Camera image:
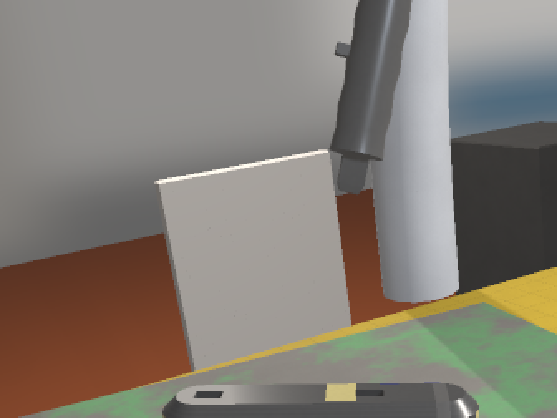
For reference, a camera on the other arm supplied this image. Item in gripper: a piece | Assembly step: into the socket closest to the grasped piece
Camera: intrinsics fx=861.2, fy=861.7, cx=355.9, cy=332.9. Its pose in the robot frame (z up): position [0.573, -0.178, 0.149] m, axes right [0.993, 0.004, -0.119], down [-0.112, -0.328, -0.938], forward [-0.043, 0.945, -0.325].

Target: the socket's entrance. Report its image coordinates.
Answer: (369, 393)
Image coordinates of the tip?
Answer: (348, 192)
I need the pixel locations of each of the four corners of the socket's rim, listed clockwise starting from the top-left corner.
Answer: (355, 389), (383, 389), (383, 396), (355, 396)
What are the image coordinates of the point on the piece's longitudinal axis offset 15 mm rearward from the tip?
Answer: (369, 85)
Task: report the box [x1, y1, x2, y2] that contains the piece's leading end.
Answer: [339, 190, 358, 194]
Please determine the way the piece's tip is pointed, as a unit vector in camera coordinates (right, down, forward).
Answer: [-0.19, 0.98, 0.08]
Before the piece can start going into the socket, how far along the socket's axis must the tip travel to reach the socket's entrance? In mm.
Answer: 30.3 mm
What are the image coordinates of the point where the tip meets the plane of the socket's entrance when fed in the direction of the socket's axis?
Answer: (352, 392)
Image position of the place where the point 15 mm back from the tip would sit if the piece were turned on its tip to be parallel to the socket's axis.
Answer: (347, 80)
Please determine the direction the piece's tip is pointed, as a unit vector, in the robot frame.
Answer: [-0.30, -0.25, -0.92]
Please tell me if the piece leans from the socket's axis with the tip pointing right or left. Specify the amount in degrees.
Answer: 12° left
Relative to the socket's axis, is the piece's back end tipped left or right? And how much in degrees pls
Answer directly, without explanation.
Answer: 12° right
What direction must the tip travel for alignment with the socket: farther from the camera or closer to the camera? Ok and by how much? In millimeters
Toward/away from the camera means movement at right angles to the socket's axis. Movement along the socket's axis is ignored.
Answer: 0.2 mm closer
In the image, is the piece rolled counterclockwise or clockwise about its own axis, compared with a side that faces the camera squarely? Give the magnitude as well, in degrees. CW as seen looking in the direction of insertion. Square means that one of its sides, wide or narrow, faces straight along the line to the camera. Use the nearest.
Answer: Hard to tell from this view: probably between 8° clockwise and 23° counterclockwise. A closer look or another angle would help.
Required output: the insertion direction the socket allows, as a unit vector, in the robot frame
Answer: [-0.11, -0.01, -0.99]
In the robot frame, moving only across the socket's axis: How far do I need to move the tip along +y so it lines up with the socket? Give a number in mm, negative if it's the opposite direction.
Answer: -0.2
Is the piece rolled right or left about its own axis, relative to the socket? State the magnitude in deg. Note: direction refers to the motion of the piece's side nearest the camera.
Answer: Unclear from this view: probably between 1° right and 31° right. I'd look again from closer, or from another side.
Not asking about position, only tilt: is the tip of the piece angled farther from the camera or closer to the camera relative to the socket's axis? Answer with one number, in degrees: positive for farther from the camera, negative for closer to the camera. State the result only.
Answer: -14
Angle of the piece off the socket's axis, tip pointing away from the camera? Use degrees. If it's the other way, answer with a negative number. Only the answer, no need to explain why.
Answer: -14
